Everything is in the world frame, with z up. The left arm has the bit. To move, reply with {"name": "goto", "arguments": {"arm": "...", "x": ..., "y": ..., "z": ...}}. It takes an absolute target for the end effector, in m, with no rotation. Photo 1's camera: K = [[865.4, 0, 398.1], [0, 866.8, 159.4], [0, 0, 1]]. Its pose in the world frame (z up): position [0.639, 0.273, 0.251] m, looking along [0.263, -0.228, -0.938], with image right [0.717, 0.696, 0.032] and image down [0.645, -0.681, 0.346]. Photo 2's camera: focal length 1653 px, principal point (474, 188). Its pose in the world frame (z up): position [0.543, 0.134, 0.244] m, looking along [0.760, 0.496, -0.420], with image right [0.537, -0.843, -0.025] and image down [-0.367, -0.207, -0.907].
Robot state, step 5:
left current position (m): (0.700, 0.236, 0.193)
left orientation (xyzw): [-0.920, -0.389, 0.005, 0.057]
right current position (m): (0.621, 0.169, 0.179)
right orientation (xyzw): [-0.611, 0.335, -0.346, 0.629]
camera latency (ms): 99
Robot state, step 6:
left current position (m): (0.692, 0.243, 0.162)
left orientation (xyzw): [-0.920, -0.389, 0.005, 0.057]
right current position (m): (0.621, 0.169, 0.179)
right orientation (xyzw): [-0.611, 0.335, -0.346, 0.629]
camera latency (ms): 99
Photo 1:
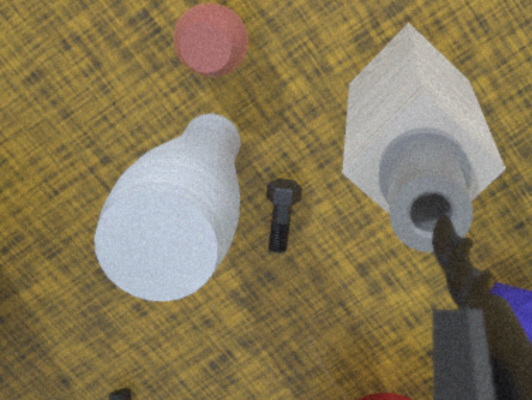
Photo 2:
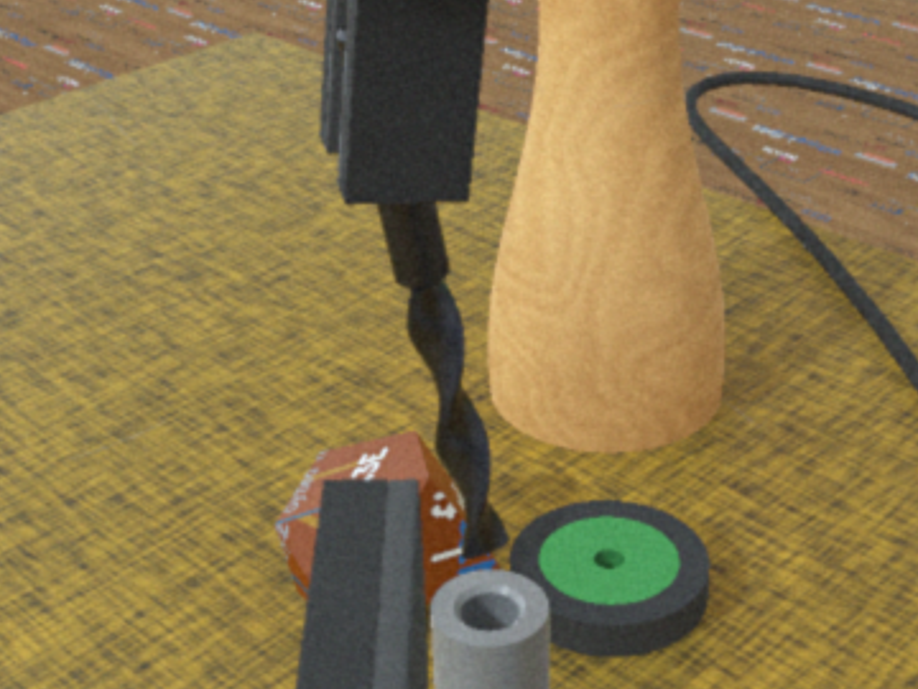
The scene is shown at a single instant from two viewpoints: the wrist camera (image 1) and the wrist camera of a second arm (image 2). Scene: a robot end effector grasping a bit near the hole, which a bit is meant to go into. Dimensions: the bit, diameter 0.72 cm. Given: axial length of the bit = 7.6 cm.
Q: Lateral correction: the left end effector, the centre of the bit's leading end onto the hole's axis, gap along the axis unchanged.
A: {"name": "goto", "arguments": {"arm": "left", "x": 0.690, "y": 0.241, "z": 0.162}}

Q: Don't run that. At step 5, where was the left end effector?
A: (0.700, 0.236, 0.193)

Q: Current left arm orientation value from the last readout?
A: [-0.920, -0.389, 0.005, 0.057]

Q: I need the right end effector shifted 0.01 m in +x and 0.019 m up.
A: {"name": "goto", "arguments": {"arm": "right", "x": 0.631, "y": 0.169, "z": 0.198}}
